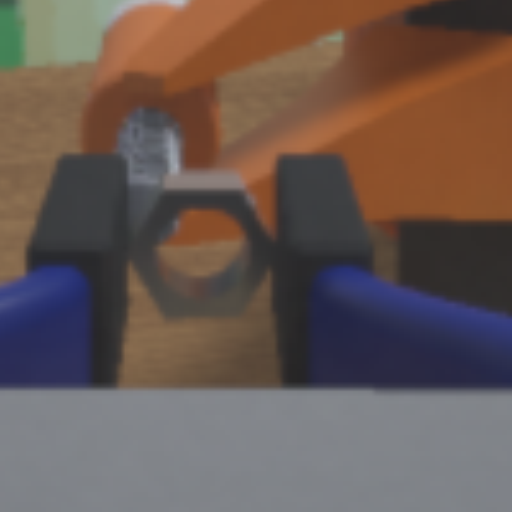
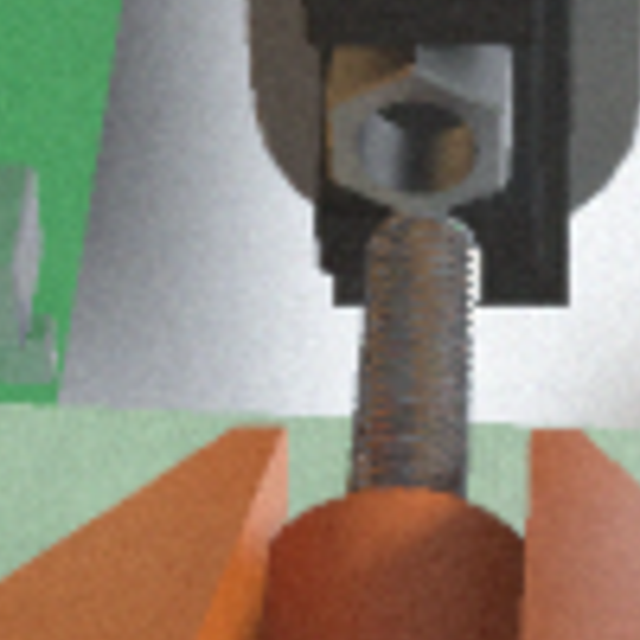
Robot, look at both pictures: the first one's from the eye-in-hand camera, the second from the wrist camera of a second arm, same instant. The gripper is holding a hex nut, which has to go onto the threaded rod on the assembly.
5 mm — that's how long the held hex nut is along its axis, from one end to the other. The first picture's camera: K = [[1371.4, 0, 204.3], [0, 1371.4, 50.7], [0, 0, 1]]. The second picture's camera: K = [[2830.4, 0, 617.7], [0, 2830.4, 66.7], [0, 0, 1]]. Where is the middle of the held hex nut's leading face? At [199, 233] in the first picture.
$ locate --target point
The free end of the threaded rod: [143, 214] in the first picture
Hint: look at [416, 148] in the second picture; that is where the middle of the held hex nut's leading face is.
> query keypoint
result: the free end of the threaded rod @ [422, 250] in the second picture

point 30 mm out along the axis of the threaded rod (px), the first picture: [128, 383]
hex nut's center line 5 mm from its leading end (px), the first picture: [202, 253]
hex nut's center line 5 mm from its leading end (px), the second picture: [424, 88]
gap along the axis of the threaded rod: 3 mm
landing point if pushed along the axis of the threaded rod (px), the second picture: [413, 188]
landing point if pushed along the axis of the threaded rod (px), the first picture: [198, 219]
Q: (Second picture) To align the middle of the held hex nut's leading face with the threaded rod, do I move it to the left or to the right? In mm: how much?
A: 1 mm right
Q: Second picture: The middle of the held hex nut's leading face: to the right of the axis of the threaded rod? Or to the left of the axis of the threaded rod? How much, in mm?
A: 1 mm left
